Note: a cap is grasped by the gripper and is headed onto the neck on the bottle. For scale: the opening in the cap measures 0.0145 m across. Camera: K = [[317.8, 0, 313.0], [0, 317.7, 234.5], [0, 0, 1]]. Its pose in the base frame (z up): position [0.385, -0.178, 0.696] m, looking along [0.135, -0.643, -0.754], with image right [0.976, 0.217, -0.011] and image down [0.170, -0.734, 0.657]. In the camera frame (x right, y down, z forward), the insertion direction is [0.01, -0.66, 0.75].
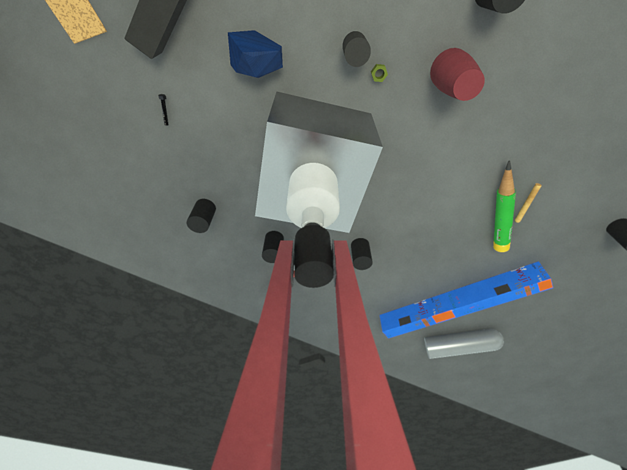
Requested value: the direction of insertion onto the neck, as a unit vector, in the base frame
[0.00, 0.00, -1.00]
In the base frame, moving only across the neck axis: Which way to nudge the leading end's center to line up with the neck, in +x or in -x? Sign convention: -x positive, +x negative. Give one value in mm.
-0.2
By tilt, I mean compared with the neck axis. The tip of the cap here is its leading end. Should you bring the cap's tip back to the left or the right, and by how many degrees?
The right, 2°
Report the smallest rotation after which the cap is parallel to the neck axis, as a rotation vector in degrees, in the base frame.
[1, -2, 0]
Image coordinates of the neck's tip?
[312, 229]
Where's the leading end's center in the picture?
[312, 237]
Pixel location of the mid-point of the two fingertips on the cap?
[313, 245]
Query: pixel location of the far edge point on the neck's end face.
[312, 238]
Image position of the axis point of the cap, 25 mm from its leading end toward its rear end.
[314, 273]
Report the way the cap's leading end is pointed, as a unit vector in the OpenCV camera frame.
[-0.03, -0.66, 0.75]
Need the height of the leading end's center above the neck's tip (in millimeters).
8.0 mm
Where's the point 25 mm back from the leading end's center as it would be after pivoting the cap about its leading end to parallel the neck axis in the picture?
[311, 273]
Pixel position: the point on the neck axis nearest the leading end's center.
[312, 239]
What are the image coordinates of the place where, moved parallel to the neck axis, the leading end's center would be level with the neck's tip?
[312, 228]
